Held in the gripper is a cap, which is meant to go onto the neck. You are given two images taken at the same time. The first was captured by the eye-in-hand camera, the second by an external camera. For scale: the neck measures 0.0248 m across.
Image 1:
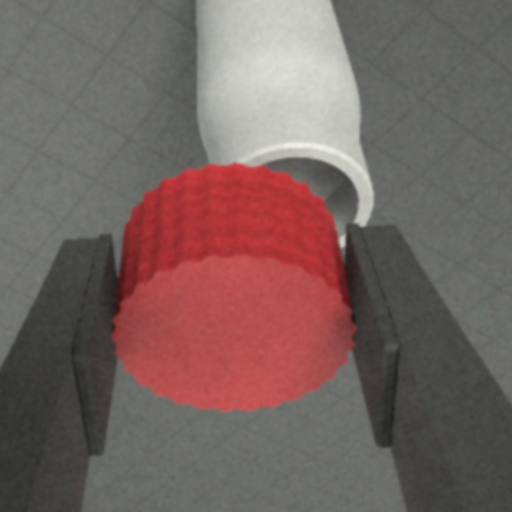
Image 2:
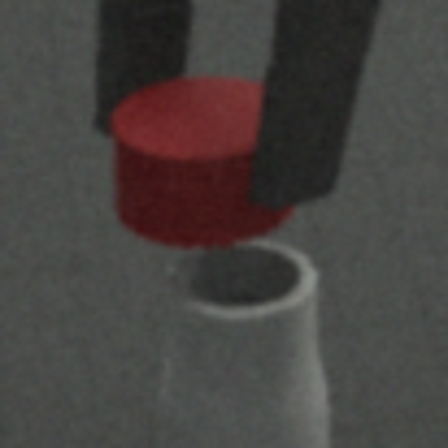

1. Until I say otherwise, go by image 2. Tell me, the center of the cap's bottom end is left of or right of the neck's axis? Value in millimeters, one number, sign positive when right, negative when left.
-5.6

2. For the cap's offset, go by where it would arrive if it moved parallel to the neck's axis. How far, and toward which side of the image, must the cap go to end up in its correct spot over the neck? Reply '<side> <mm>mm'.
right 5.6mm

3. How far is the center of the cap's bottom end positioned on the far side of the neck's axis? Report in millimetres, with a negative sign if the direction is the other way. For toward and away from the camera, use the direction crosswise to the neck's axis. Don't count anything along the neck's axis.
+8.3

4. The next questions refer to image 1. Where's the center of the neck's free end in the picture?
(292, 209)

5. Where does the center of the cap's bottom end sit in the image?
(229, 246)

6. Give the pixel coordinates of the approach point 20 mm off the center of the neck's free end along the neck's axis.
(307, 309)

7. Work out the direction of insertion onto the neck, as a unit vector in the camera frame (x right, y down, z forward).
[0.01, -0.63, 0.77]

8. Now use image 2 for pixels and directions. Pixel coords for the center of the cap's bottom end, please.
(206, 204)

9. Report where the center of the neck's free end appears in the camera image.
(241, 275)

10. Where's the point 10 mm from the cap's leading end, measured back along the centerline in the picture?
(204, 152)

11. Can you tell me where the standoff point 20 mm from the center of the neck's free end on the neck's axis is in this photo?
(239, 172)

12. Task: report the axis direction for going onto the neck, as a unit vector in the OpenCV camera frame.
[-0.03, 0.93, 0.35]

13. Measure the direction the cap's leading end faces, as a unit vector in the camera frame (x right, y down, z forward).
[-0.02, 0.94, 0.35]

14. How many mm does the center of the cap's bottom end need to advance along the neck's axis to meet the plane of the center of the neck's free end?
9.5 mm

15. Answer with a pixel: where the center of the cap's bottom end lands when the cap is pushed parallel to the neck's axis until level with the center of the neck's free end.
(207, 251)

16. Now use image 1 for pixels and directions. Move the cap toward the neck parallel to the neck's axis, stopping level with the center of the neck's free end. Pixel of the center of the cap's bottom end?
(227, 202)

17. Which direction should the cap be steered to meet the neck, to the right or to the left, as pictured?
It should be steered to the right.

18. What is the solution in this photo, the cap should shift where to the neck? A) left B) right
B
